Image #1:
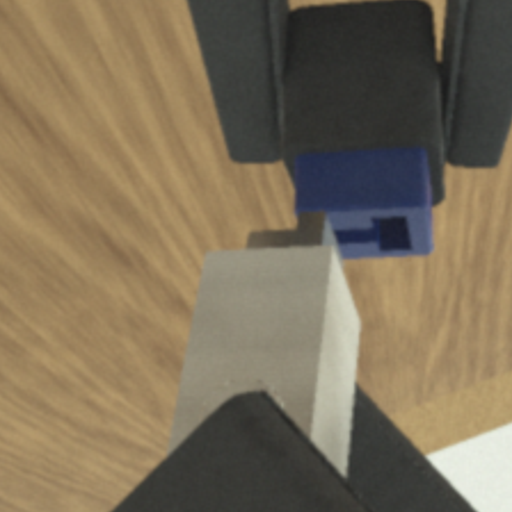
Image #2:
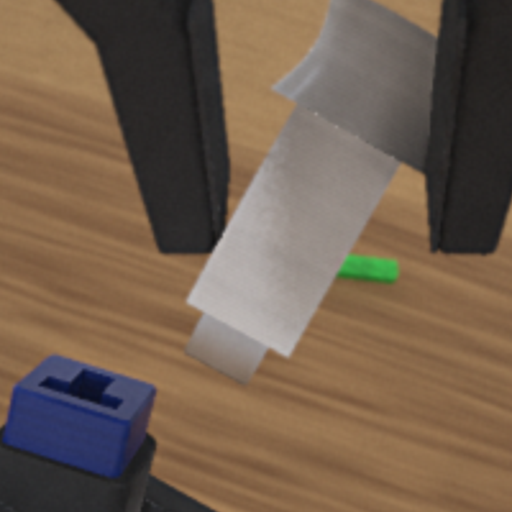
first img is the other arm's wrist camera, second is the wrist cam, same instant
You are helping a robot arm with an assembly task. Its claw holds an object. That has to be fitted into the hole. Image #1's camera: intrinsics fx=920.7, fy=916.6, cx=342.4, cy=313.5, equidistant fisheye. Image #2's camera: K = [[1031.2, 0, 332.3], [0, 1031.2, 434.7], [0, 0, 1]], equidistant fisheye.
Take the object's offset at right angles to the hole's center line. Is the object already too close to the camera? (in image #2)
No

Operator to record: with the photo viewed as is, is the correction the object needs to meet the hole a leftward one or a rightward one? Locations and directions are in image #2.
Leftward

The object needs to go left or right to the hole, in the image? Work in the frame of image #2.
Left

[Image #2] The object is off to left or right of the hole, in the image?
Right

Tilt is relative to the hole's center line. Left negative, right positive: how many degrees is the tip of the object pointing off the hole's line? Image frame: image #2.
-12.9°

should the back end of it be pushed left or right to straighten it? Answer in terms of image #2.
left

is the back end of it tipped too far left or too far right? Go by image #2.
right
